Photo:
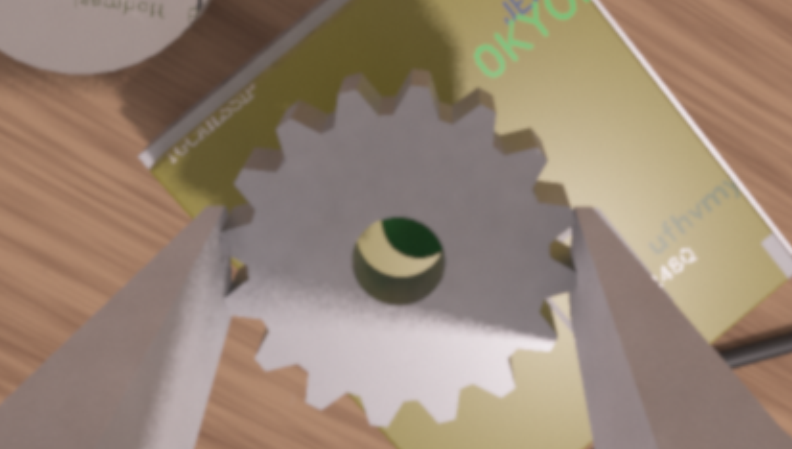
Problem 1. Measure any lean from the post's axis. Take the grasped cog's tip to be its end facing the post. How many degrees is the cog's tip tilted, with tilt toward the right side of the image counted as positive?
6°
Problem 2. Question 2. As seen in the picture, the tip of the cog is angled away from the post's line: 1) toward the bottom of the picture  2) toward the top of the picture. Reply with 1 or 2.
2
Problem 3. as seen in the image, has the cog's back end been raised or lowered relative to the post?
it's been lowered.
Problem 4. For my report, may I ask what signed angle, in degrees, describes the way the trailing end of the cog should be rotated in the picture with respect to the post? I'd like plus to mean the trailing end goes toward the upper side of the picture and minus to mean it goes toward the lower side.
+5°
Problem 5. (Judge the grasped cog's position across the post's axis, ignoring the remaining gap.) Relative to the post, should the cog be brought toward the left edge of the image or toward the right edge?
It should be brought toward the right edge.
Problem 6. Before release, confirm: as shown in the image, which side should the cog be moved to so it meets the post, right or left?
Right
